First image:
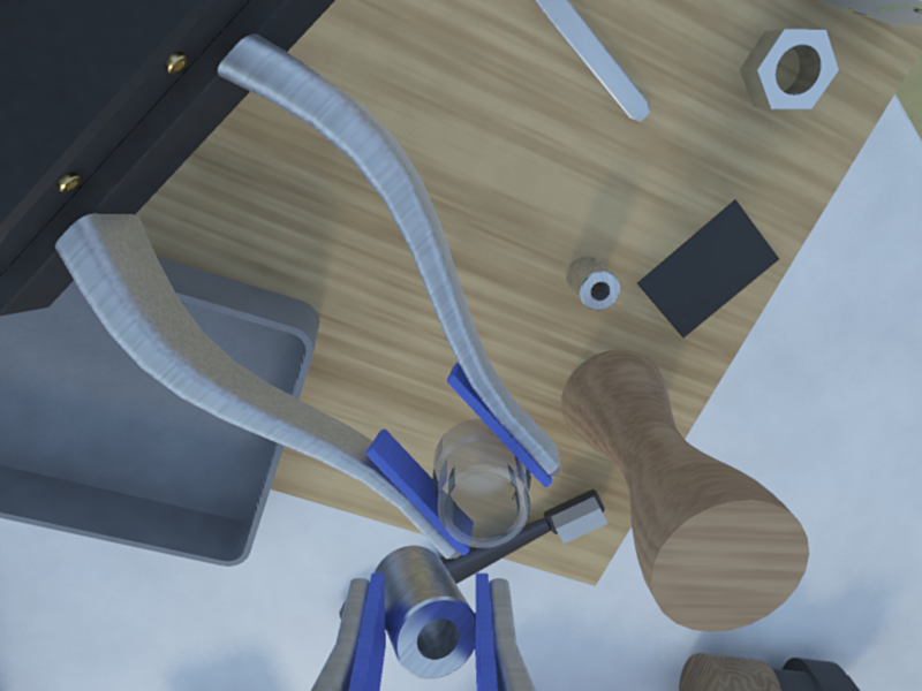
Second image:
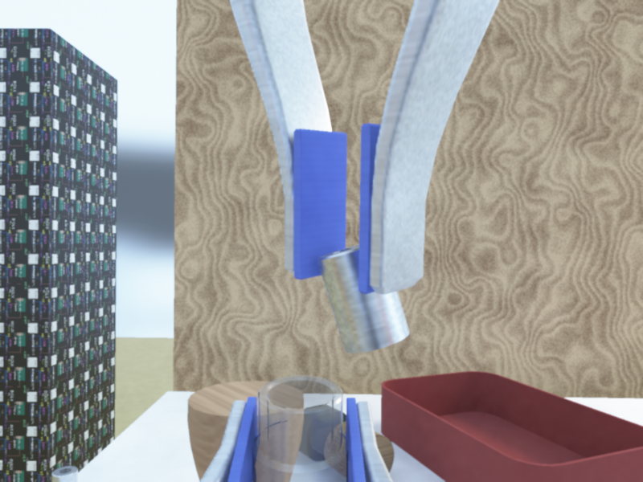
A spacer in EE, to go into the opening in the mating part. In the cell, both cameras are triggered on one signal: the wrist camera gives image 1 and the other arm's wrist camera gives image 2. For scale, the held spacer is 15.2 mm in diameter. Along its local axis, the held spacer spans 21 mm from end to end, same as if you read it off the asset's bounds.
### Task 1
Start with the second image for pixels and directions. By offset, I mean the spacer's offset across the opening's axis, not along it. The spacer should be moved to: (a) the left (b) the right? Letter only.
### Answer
a
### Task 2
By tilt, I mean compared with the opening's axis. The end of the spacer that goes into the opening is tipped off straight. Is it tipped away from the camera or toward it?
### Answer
toward
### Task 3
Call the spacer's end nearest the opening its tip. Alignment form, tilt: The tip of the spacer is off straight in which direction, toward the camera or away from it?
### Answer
The tip is off straight by 6° toward the camera.
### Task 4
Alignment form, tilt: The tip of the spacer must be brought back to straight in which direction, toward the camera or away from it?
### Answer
The tip must be brought back 6° away from the camera.
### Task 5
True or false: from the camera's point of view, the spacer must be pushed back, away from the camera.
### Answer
True
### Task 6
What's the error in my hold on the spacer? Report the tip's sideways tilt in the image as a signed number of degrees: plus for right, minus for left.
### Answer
17°
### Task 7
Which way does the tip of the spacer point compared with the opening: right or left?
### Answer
Right
